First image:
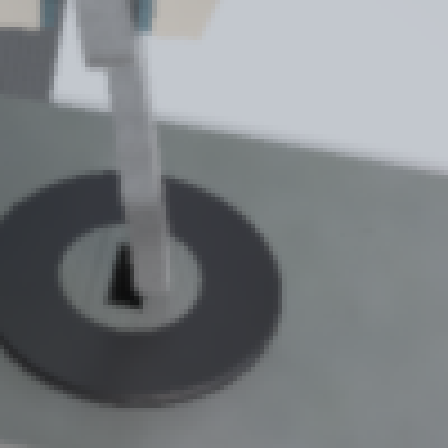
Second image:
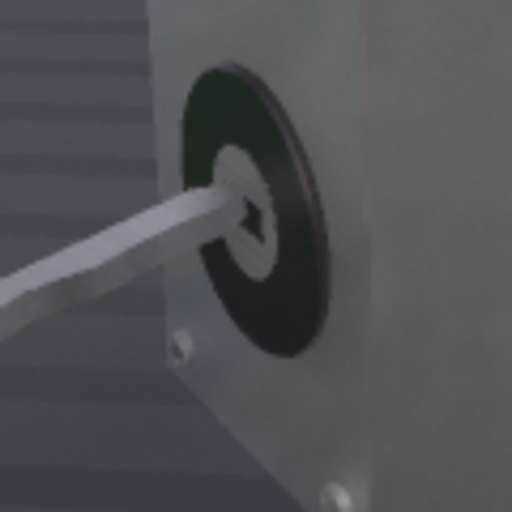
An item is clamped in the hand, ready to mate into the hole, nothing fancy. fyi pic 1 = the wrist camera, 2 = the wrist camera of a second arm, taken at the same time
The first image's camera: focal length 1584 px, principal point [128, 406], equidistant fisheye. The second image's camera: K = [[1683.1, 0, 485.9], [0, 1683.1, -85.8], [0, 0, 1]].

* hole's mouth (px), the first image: [130, 276]
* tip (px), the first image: [155, 285]
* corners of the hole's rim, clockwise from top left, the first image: [119, 242], [156, 249], [142, 311], [103, 304]
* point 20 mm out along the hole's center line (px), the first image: [147, 118]
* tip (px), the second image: [239, 198]
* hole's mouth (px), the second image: [244, 212]
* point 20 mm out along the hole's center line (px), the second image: [42, 271]
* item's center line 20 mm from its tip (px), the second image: [41, 293]
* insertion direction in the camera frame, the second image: [0.82, -0.17, 0.55]
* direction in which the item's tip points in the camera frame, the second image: [0.79, -0.33, 0.52]
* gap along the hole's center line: 1.3 mm
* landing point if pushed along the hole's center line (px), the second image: [251, 194]
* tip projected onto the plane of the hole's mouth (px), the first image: [154, 294]

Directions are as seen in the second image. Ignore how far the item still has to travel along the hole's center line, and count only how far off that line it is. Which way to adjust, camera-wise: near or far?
Far.

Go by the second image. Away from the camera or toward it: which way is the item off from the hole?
toward

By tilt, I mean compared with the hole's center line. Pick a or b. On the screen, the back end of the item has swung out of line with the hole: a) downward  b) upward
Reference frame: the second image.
a

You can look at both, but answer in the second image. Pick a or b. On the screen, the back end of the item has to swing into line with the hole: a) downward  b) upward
b

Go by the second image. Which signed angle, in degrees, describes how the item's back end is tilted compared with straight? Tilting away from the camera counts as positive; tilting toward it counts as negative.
+3°

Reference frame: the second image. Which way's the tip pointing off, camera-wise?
Toward the camera.

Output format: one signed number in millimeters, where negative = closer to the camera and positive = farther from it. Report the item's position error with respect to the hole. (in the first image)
-1.9

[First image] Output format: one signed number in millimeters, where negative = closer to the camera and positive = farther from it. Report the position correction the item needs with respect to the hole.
1.9

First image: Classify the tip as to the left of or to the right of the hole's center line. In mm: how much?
right, 2.4 mm

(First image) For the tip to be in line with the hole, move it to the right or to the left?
left
